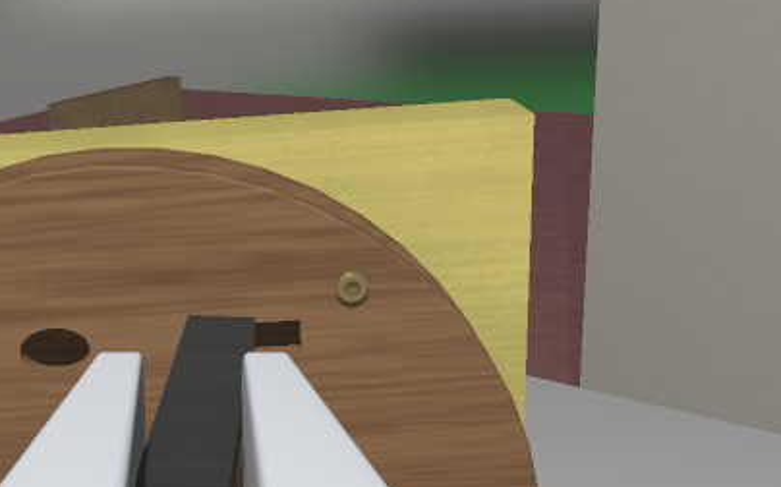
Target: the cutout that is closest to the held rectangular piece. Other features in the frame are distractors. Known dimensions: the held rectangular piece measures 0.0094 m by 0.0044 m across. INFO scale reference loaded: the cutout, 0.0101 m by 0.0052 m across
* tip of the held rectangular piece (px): (221, 331)
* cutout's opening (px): (268, 337)
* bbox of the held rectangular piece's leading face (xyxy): [188, 315, 255, 347]
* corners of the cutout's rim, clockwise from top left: (234, 324), (300, 320), (301, 351), (236, 355)
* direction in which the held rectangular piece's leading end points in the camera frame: [0.11, -0.32, 0.94]
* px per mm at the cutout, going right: 6.5
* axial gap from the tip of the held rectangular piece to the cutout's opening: 13.2 mm
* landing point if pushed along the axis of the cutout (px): (220, 298)
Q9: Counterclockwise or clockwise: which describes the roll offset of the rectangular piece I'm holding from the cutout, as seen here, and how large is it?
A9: Clockwise, 4.3°.
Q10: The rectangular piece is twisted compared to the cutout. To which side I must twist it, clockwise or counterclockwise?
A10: Counterclockwise
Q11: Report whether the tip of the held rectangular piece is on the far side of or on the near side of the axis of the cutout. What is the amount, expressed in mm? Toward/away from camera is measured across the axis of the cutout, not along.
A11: near side, 6.9 mm
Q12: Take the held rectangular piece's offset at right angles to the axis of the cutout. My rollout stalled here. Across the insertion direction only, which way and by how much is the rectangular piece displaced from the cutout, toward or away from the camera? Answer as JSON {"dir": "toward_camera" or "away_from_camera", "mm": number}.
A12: {"dir": "toward_camera", "mm": 6.9}
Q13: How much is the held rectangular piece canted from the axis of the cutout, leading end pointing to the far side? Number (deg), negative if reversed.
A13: 1.2
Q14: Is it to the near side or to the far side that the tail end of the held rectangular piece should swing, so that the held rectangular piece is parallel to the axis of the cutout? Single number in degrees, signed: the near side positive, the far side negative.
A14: -1.2
